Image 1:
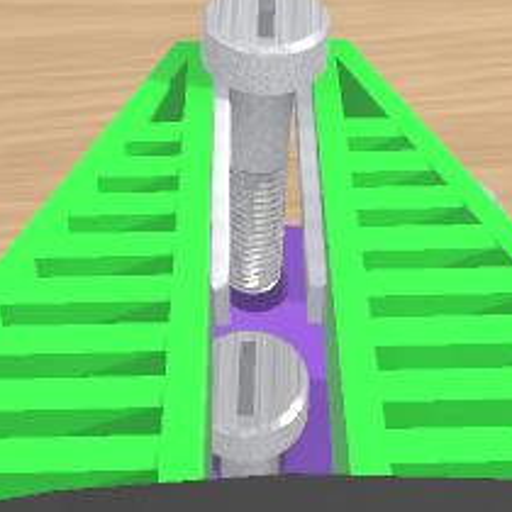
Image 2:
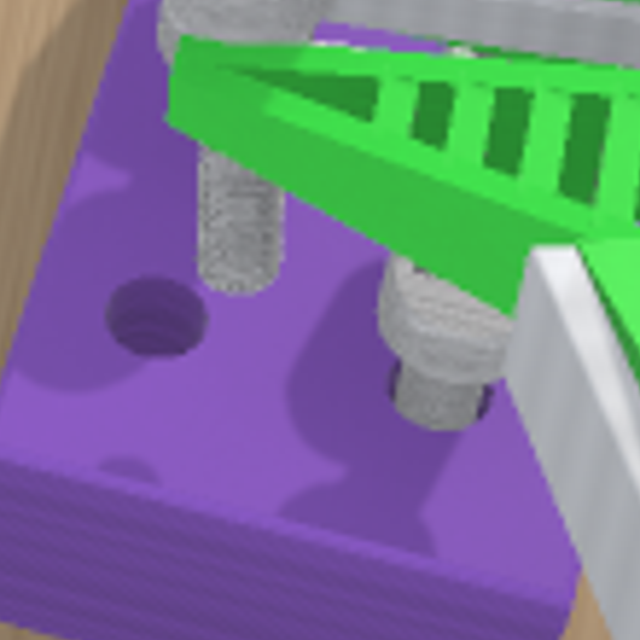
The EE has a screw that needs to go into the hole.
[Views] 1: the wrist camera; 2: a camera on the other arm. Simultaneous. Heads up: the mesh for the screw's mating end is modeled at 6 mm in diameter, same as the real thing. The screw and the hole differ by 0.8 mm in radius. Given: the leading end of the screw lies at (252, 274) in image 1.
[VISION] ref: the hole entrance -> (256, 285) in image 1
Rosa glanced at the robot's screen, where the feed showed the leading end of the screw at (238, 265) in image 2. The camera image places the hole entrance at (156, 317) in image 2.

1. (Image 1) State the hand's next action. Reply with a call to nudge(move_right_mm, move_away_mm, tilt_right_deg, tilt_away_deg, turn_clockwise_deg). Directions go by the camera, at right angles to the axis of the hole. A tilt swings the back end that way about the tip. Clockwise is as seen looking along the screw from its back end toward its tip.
nudge(0.4, 5.0, -3, -6, 0)
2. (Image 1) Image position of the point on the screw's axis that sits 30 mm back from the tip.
(265, 39)
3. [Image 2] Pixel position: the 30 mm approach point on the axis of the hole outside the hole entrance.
(201, 53)
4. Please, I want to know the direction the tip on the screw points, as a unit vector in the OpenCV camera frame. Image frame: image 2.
[0.14, 0.65, 0.74]
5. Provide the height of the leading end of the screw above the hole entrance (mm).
8.5 mm
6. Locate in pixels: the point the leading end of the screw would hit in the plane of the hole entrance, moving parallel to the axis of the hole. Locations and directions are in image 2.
(224, 335)
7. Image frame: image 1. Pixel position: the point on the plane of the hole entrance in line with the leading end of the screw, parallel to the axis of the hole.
(253, 322)
